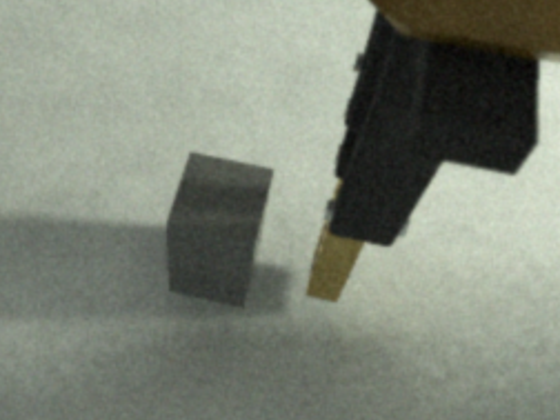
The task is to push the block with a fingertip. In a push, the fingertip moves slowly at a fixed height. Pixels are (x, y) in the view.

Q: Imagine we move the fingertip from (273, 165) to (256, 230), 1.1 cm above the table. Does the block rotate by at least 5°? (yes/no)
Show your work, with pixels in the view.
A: In the view, it goes mostly down.
The center of mass is at (218, 233). Projected to the push's height, it's at (217, 248).
The push's line passes right of the center of mass.
Pushing down, right of the center of mass, turns it clockwise.
Answer: yes
